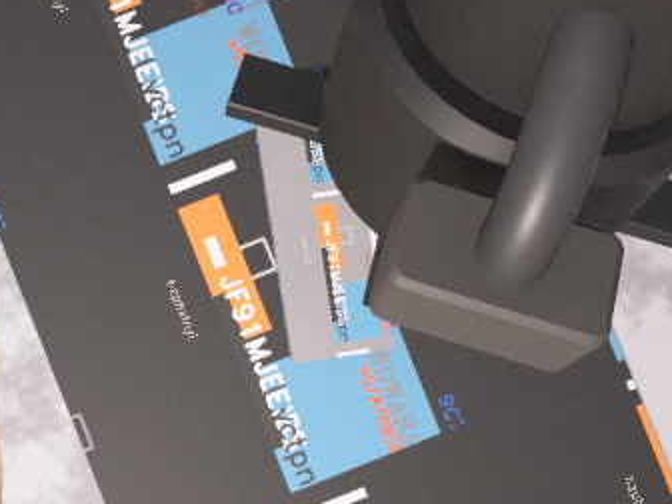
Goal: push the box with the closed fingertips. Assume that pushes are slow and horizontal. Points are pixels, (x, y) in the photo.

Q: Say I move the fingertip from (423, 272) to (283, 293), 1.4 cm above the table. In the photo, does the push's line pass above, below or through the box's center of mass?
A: Below it

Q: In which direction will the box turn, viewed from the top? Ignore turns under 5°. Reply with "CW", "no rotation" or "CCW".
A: CW
